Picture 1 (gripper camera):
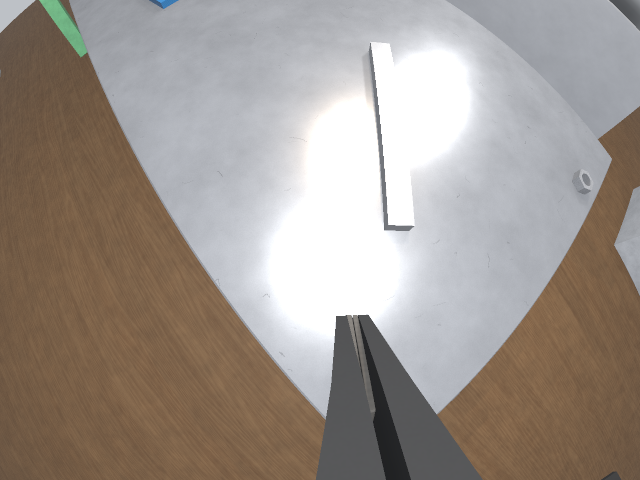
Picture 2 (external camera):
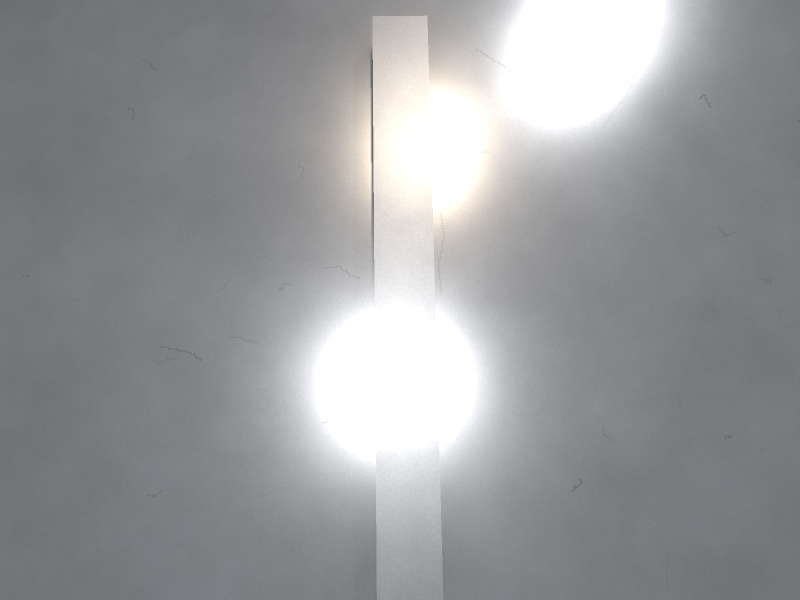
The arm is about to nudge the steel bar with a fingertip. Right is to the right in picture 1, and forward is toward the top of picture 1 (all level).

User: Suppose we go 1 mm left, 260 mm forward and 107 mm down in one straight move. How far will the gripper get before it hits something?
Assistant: All the way
